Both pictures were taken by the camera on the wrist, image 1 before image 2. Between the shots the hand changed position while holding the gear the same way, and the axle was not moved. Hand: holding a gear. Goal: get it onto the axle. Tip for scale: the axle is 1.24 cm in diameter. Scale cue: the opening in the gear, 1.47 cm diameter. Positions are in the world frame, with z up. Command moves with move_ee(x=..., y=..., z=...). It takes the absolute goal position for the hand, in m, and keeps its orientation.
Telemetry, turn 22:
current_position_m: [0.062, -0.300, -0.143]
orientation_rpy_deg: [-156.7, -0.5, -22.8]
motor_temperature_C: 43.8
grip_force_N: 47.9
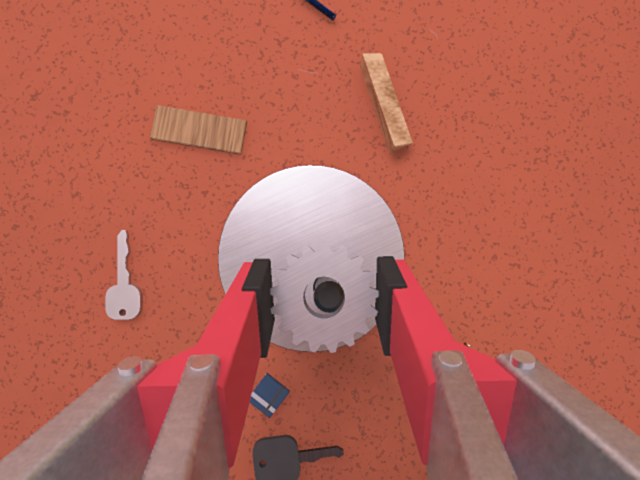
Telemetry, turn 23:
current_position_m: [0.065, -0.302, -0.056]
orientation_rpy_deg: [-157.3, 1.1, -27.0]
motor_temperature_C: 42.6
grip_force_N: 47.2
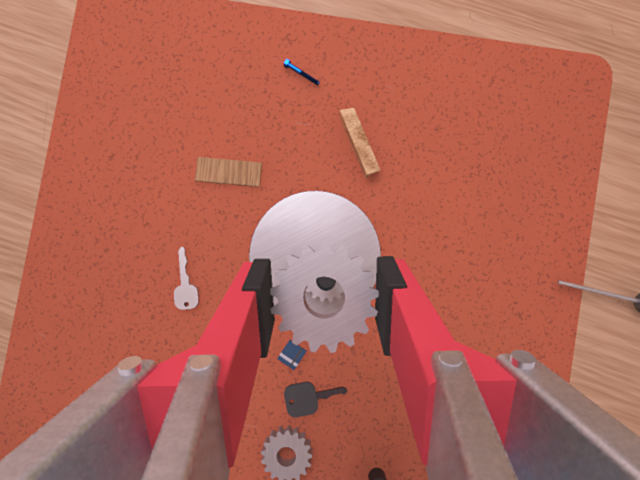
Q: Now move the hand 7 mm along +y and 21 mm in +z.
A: move_ee(x=0.065, y=-0.295, z=-0.035)
